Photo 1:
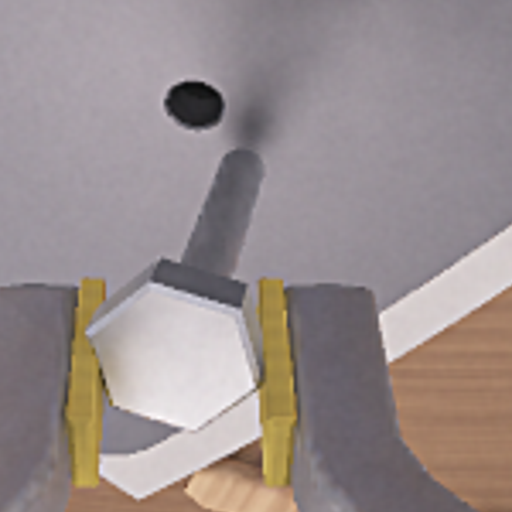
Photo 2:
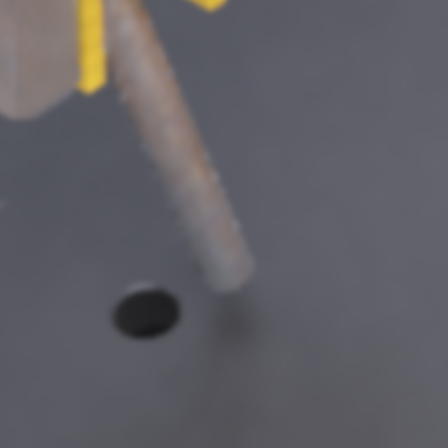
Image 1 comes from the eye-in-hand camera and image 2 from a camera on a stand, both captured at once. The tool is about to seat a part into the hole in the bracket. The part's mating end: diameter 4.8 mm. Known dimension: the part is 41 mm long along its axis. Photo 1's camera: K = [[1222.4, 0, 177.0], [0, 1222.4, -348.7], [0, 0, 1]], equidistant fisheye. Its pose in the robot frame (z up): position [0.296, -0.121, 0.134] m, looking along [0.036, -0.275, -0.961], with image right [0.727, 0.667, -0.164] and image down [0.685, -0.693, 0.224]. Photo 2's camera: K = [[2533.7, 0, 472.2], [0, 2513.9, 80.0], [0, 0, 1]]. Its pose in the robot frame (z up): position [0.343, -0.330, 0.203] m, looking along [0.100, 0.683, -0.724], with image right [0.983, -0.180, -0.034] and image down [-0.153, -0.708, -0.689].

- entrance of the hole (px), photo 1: [194, 105]
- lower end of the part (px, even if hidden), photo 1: [242, 167]
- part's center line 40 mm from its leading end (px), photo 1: [175, 354]
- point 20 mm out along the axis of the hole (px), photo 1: [161, 223]
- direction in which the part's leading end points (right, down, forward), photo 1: [0.17, 0.04, 0.98]
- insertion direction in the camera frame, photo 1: [0.16, -0.22, 0.96]
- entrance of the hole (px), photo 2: [146, 311]
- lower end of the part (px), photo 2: [229, 276]
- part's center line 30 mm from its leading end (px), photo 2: [114, 12]
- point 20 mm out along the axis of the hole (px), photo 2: [116, 162]
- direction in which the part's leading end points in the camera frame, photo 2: [0.25, 0.77, 0.59]
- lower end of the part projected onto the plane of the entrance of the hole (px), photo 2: [233, 298]
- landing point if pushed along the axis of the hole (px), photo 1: [246, 150]

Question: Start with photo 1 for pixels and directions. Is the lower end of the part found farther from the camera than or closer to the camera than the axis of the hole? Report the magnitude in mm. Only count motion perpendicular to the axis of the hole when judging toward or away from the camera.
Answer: farther, 4.3 mm

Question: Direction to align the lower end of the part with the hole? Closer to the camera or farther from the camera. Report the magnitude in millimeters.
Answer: closer, 4.3 mm

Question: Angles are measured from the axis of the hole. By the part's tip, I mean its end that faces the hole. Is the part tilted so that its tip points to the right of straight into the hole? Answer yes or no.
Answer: yes

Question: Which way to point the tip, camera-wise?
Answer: Toward the camera.
